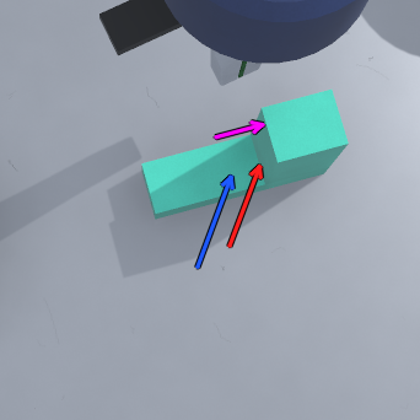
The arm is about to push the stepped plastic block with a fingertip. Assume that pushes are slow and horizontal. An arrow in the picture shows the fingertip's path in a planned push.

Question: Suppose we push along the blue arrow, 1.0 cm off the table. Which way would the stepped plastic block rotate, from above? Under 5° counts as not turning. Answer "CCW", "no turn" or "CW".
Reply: CW
